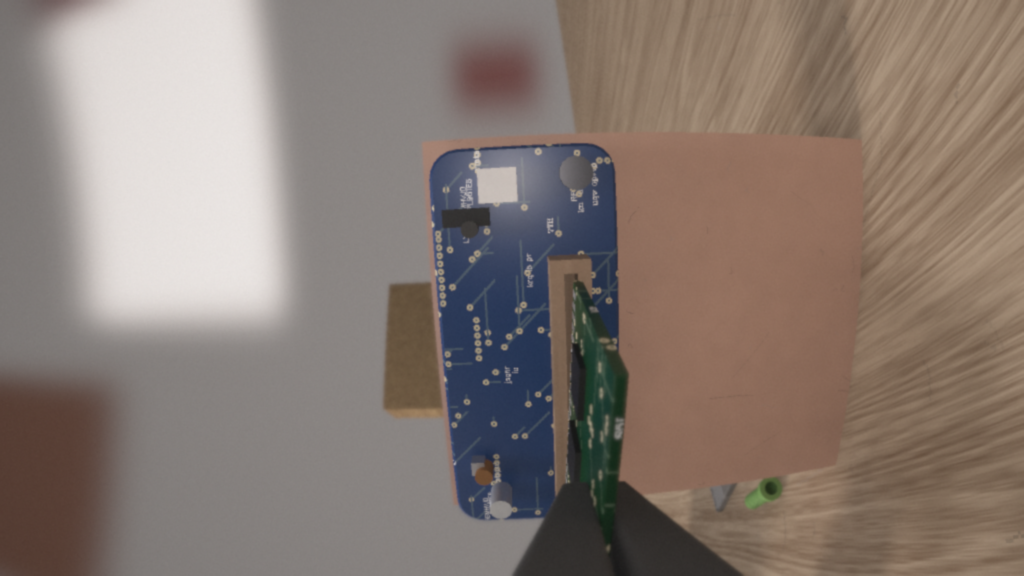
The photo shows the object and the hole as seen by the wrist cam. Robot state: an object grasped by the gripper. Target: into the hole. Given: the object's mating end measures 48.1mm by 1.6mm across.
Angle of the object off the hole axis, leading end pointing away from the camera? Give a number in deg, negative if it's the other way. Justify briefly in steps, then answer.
Leading end at [573, 404]
30 mm back along its center line: [593, 500]
If it were straight, that would be at [593, 489]
The difference has a component of 11.1 px away from the camera
At about 5.85 px/mm, that's 11.1 / 5.85 = 1.9 mm
Its back end leans asin(1.9 / 30) = 4° that way, so its leading end points towards the camera
Answer: -4
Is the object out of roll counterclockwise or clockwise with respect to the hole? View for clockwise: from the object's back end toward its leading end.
clockwise
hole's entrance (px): [574, 399]
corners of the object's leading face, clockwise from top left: [573, 282], [582, 282], [571, 503], [563, 503]
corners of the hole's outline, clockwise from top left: [563, 273], [577, 273], [581, 503], [569, 504]
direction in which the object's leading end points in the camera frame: [0.00, -0.24, 0.97]
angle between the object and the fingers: 0°
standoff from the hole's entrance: 2.5 mm
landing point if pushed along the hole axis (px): [571, 399]
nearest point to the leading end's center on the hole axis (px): [575, 404]
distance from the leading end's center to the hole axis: 0.4 mm
